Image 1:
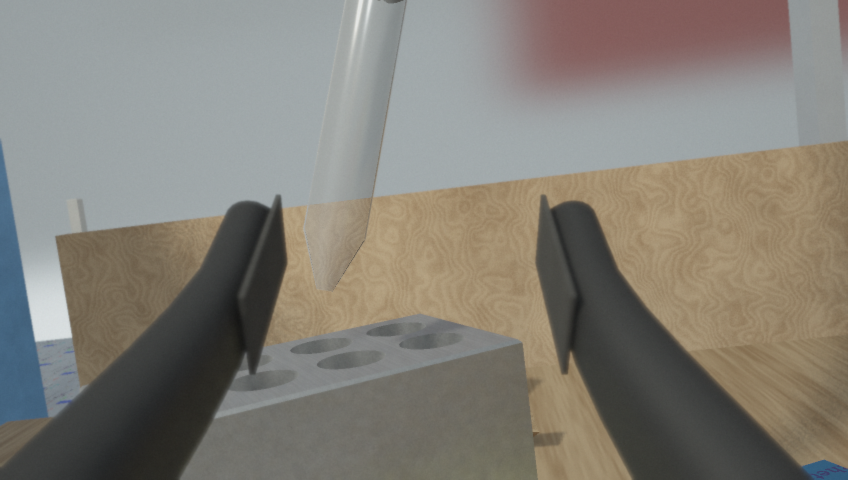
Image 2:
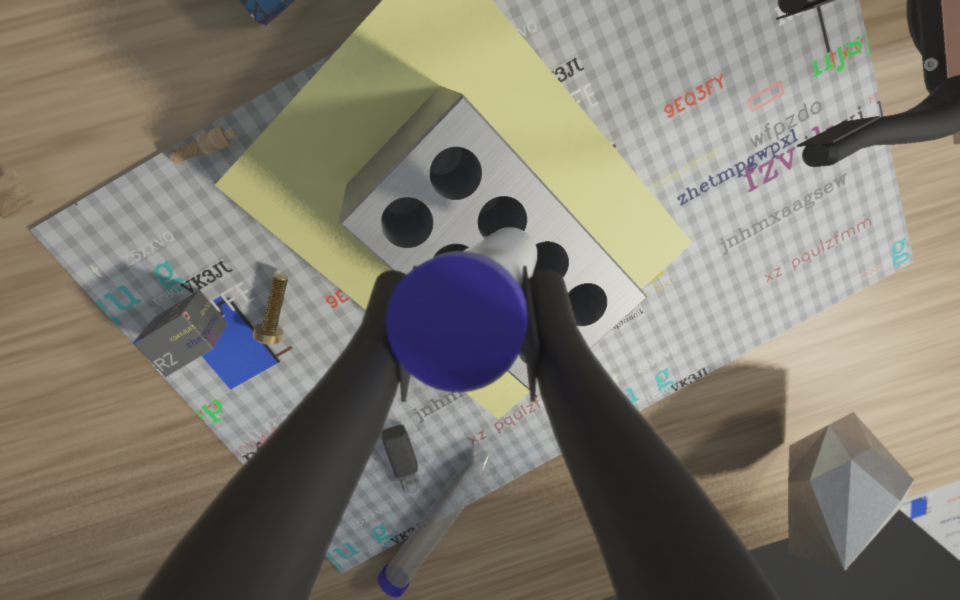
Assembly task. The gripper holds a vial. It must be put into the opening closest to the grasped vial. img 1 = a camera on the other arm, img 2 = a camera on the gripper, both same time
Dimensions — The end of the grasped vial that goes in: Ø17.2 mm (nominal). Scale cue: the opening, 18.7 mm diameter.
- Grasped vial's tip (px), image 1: (324, 290)
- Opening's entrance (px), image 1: (351, 359)
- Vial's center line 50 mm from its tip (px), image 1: (356, 112)
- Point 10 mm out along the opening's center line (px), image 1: (346, 323)
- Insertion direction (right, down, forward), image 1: [0.12, 0.99, 0.09]
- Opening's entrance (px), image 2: (502, 221)
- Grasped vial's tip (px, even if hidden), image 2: (513, 250)
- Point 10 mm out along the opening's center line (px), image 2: (508, 228)
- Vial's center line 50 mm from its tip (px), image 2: (499, 268)
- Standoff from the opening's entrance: 19.4 mm
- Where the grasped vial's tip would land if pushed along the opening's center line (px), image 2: (502, 234)
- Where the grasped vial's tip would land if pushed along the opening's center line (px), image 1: (334, 360)
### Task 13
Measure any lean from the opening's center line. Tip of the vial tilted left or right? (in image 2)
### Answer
Right
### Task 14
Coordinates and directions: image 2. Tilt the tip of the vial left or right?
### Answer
Left
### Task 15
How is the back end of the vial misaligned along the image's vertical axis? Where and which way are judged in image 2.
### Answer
Tilted up
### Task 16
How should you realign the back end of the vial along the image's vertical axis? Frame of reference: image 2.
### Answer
Tilt it down
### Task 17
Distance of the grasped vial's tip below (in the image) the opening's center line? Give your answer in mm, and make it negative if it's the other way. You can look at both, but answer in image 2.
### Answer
+5.2
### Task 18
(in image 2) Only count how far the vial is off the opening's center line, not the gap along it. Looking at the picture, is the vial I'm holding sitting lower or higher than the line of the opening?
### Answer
lower
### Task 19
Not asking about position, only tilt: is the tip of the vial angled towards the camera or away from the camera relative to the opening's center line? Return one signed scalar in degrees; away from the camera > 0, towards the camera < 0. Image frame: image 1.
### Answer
-10.6
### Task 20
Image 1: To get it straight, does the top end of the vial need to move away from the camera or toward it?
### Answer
Toward
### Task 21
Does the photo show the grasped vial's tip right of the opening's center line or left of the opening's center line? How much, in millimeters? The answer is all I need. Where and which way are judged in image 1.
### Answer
Left, 4.7 mm
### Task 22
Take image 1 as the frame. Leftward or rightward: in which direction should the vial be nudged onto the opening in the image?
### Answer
Rightward
